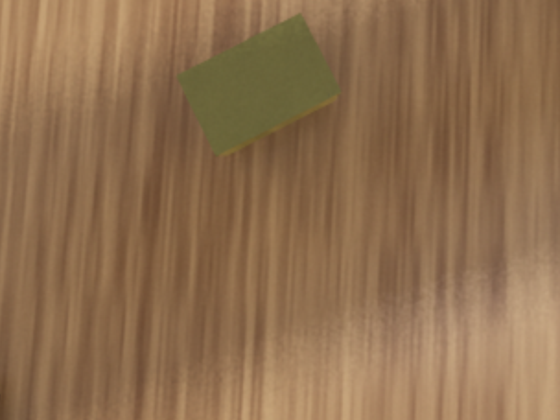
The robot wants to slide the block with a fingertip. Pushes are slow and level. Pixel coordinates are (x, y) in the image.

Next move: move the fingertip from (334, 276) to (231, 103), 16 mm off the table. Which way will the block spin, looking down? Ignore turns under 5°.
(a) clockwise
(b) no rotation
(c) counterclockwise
a

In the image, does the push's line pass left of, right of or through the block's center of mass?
Left of it
